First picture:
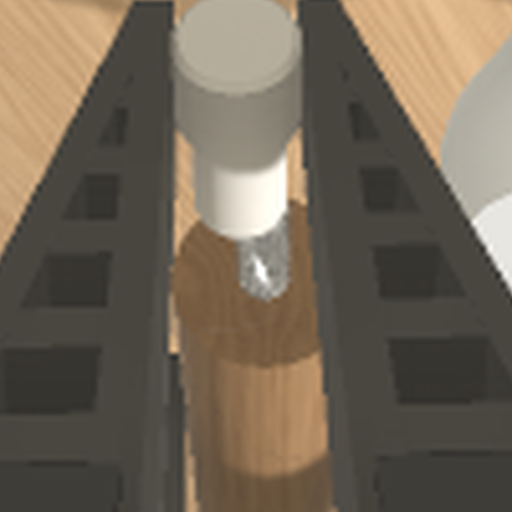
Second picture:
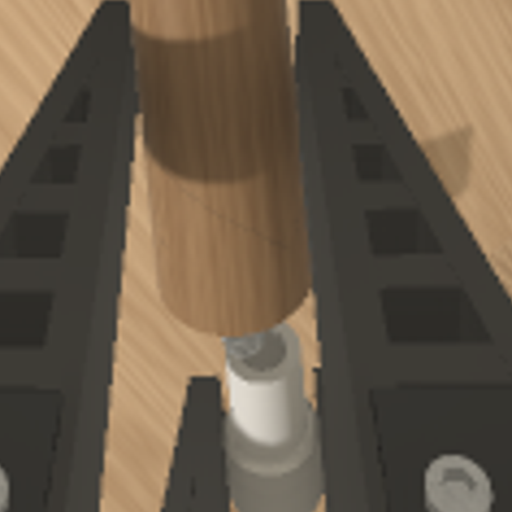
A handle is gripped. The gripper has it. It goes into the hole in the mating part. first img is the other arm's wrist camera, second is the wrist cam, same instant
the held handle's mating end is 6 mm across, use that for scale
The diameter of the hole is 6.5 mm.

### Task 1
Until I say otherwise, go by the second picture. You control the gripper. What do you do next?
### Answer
Move the handle 2 mm to the right. Then guide it straight in.
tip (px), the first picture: (262,207)
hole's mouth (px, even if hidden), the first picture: (240,195)
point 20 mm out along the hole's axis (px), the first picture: (243,310)
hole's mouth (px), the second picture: (262,349)
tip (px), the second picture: (243,338)
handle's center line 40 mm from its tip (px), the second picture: (216,78)
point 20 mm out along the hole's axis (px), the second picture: (250,225)
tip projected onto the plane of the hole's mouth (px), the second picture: (245,350)
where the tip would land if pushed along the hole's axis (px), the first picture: (262,195)
